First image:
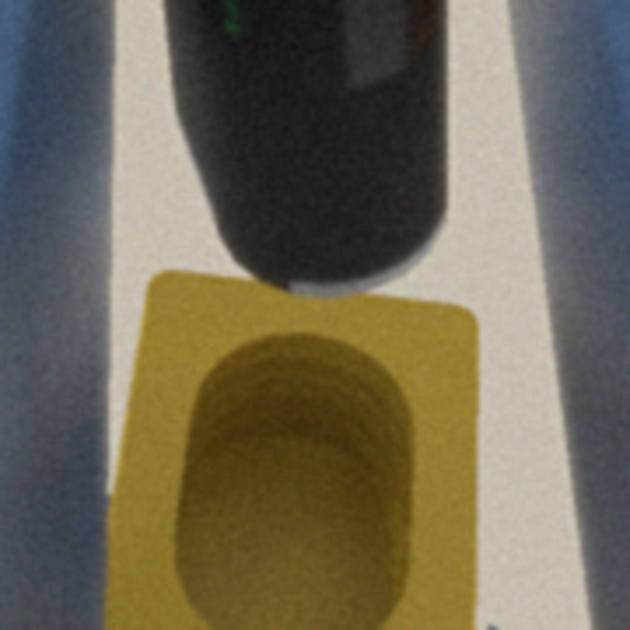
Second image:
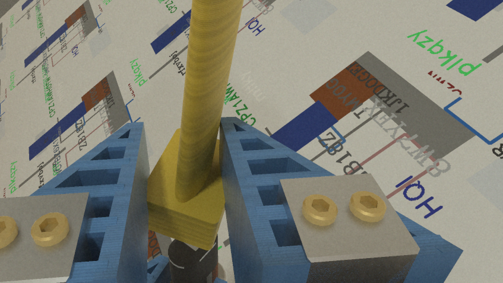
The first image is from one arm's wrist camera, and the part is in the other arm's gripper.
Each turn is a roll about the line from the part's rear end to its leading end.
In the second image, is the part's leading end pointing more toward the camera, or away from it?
away

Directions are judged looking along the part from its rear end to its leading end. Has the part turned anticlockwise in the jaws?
no

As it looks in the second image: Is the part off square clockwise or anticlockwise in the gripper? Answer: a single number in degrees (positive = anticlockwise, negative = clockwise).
-23

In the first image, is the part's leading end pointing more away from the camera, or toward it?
toward
